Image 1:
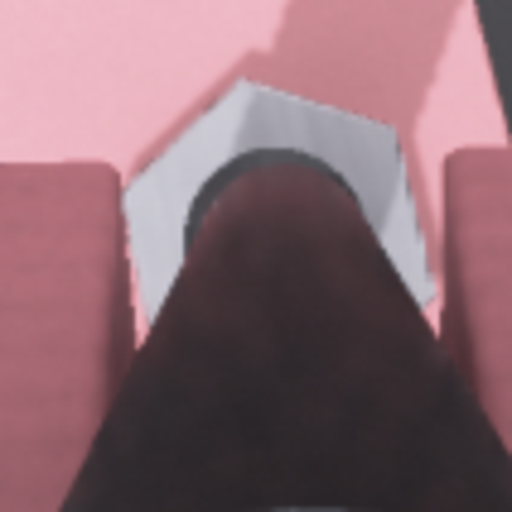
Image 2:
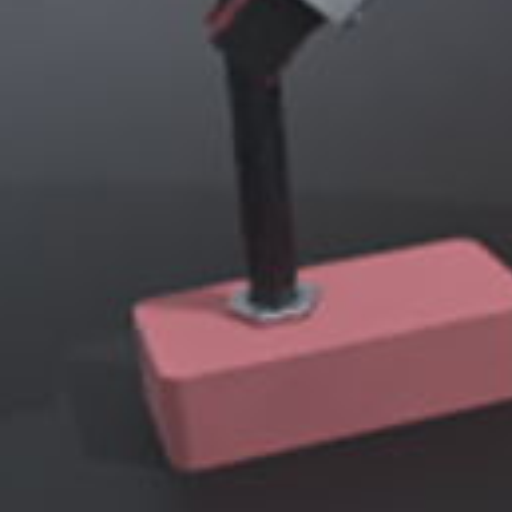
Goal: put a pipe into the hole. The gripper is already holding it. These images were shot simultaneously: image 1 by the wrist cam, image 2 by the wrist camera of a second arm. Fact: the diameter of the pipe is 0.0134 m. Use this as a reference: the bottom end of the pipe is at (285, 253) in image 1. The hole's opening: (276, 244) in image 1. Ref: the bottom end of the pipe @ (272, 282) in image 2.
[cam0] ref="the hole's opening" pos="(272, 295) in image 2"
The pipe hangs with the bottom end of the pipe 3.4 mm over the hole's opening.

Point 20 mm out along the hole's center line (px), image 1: (278, 271)
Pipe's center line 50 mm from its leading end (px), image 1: (289, 347)
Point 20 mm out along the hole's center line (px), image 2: (266, 226)
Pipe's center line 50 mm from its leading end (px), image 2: (255, 103)
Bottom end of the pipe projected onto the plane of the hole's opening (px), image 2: (274, 294)
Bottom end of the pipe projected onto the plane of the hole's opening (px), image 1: (284, 249)

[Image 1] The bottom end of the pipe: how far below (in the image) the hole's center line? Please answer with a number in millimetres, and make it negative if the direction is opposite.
0

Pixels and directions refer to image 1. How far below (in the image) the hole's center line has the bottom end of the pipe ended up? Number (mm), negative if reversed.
0

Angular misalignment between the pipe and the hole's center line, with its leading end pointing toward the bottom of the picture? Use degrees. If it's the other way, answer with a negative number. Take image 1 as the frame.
0.0

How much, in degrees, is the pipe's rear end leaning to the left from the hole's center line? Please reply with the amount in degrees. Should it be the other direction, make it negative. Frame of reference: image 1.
0.5

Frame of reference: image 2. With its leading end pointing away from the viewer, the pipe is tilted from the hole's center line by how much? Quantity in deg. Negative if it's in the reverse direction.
0.5

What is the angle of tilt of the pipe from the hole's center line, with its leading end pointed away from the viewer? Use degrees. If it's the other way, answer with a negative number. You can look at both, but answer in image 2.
0.5
